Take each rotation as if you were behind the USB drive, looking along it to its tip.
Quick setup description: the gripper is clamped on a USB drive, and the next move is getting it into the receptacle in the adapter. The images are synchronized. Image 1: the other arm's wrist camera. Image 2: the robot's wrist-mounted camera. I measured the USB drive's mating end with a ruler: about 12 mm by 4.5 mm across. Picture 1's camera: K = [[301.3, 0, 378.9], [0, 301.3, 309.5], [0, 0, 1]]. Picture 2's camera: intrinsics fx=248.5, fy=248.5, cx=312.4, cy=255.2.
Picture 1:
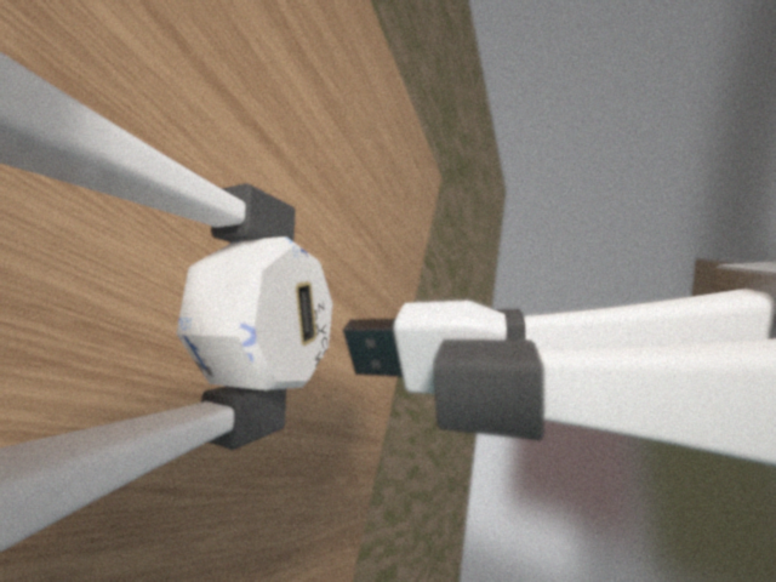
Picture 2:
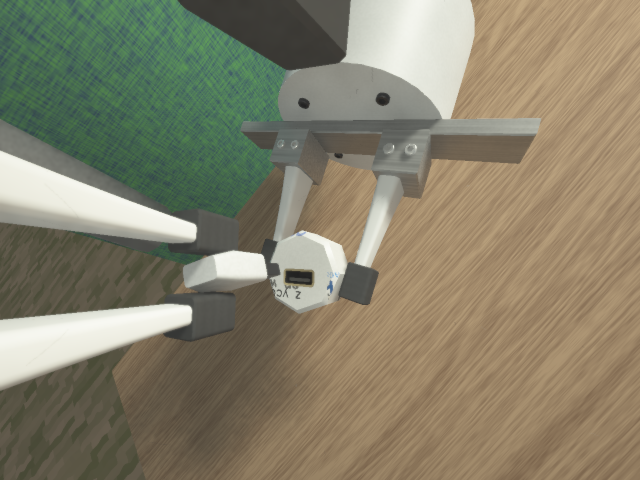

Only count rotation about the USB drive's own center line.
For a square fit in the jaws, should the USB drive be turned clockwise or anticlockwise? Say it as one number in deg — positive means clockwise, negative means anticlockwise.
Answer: 15
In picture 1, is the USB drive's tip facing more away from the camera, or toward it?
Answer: away
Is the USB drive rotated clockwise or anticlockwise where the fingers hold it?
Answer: anticlockwise
